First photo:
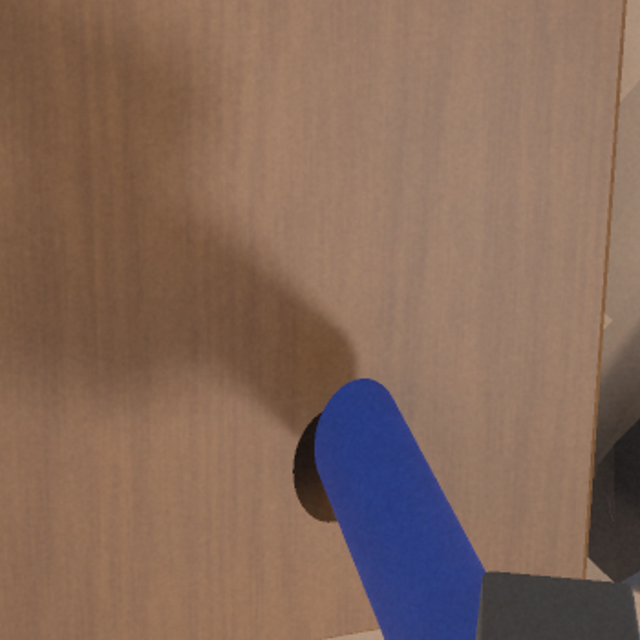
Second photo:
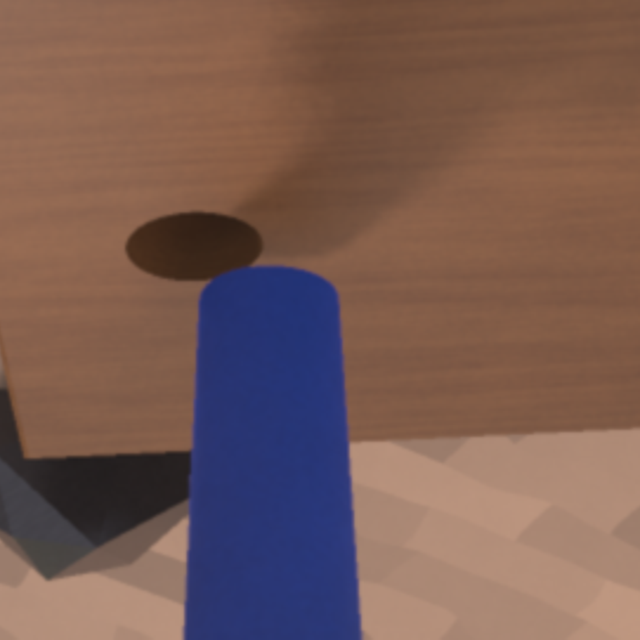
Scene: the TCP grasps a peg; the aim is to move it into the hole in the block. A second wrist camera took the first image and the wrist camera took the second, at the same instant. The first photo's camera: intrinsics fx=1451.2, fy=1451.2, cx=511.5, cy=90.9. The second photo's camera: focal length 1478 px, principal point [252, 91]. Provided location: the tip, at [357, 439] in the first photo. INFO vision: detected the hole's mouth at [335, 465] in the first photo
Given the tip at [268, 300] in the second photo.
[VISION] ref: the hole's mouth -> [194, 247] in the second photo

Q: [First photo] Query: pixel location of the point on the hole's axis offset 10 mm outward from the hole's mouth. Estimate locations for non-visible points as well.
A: [356, 513]
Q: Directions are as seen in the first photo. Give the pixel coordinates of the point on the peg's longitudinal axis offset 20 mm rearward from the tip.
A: [406, 545]
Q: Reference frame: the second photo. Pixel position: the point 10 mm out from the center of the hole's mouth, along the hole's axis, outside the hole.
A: [191, 313]
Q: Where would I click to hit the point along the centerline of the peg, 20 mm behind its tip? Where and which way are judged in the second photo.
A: [270, 452]
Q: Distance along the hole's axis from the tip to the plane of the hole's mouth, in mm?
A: 8 mm
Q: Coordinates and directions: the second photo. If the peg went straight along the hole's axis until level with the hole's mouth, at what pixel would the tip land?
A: [268, 245]
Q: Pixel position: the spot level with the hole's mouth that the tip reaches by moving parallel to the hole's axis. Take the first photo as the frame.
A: [339, 402]
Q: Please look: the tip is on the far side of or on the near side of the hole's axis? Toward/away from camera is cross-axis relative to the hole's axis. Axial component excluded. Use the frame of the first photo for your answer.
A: near side
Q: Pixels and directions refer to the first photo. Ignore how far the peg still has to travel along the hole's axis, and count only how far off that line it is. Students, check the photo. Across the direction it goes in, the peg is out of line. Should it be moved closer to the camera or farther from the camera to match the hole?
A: Farther
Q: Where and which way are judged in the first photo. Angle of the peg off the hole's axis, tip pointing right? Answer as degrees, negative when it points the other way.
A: 0
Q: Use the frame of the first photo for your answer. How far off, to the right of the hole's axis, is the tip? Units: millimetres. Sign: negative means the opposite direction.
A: 3
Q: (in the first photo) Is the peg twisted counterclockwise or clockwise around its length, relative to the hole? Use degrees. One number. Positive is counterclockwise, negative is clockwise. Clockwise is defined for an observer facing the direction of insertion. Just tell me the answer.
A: -3
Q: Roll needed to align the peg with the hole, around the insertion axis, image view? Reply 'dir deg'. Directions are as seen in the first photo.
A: ccw 3
